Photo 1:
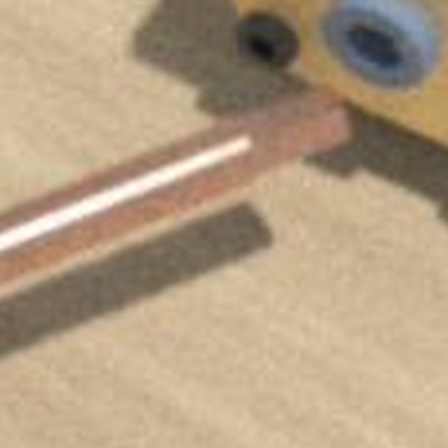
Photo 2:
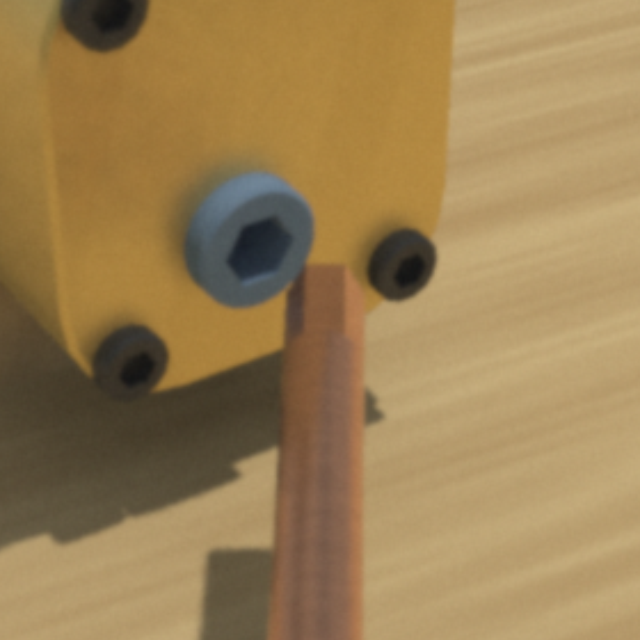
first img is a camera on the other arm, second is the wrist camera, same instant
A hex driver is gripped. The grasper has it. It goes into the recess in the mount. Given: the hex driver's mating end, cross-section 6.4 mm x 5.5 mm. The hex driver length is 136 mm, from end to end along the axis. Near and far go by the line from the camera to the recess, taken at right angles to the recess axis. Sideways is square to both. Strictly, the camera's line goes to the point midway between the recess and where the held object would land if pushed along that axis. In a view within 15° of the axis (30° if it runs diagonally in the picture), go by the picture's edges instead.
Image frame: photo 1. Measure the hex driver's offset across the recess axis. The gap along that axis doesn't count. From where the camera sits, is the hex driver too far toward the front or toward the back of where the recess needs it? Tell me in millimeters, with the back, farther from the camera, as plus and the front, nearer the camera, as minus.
-1.0 mm
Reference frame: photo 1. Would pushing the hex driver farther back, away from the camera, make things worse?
No
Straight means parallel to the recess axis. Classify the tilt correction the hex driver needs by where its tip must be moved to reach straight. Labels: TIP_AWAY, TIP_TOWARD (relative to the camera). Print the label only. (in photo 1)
TIP_AWAY
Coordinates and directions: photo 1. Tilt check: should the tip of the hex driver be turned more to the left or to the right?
left
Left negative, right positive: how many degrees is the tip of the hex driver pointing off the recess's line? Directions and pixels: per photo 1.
32.0°
